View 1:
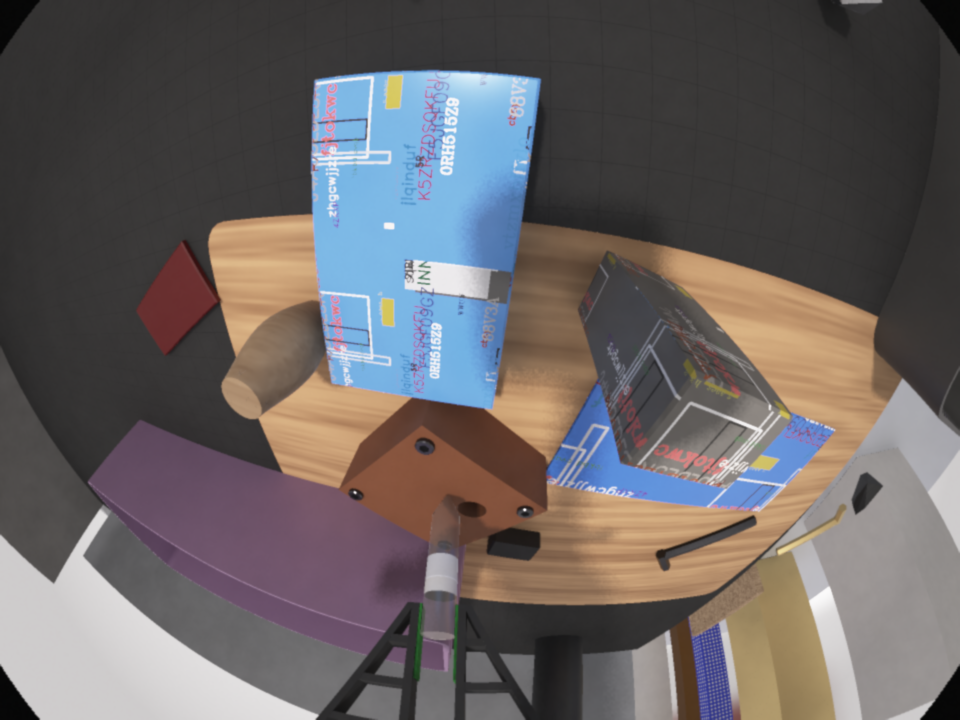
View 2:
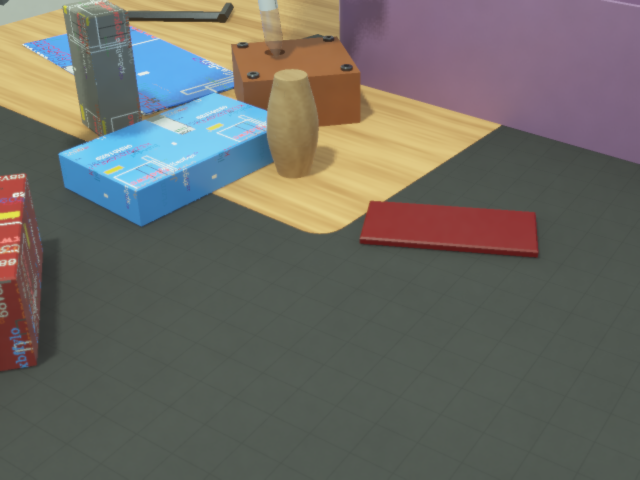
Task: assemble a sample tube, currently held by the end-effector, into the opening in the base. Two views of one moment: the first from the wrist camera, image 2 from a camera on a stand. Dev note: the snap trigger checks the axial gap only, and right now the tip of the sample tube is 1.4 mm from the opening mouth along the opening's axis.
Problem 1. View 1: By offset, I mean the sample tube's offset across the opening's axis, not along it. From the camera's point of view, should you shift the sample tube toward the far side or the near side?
The far side

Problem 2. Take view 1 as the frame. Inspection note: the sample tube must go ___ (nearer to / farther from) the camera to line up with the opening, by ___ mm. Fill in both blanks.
Farther from, 7.2 mm

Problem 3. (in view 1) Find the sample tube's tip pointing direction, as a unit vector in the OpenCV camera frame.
[0.00, -0.50, 0.87]

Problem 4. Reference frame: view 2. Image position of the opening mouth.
(274, 52)

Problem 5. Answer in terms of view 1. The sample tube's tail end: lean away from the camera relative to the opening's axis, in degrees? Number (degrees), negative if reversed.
-4

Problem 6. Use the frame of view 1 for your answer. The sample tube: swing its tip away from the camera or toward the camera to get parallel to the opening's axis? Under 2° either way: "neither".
toward

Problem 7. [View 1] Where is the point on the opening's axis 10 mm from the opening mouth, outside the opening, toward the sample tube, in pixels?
(468, 533)

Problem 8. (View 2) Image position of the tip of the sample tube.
(276, 57)

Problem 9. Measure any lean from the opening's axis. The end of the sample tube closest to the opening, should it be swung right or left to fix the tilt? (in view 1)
It should be swung right.

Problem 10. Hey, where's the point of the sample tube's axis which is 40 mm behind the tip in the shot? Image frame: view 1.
(439, 609)

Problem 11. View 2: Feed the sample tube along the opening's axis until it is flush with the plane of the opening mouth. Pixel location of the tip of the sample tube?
(276, 59)

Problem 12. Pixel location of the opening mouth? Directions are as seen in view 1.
(471, 509)

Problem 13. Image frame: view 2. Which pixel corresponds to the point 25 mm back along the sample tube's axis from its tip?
(268, 5)

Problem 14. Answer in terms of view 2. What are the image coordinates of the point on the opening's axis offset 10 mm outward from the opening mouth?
(273, 32)

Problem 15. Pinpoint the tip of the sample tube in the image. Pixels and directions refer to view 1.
(447, 497)

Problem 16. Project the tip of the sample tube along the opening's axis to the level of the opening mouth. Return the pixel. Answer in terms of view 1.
(448, 494)

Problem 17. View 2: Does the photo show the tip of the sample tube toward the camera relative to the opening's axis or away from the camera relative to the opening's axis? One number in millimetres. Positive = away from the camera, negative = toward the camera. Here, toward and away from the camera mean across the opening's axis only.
-11.3

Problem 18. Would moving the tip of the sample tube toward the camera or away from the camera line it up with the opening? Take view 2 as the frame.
away
